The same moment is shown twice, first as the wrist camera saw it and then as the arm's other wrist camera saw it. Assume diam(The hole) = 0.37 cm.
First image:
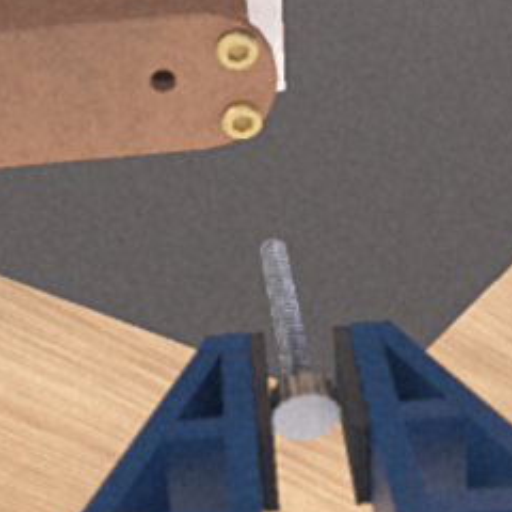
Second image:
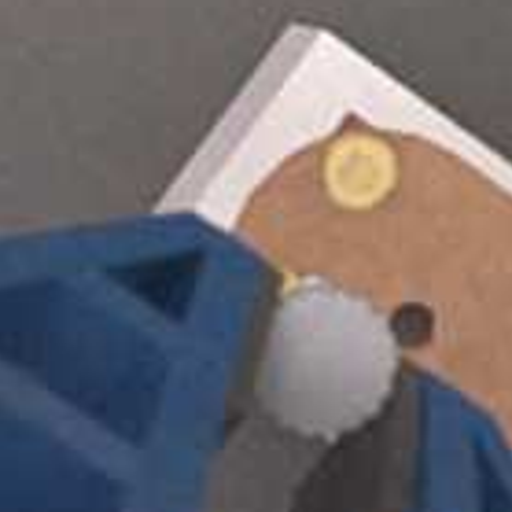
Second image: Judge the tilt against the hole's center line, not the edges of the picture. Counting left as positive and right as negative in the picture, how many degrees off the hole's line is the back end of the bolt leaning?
1.7°
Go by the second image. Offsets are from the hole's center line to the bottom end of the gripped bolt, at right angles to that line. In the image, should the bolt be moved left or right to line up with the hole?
Right
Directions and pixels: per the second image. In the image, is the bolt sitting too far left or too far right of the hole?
Left
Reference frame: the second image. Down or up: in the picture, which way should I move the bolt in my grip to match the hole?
down
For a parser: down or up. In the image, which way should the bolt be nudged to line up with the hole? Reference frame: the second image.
down
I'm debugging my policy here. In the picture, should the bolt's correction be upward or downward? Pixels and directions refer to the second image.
Downward
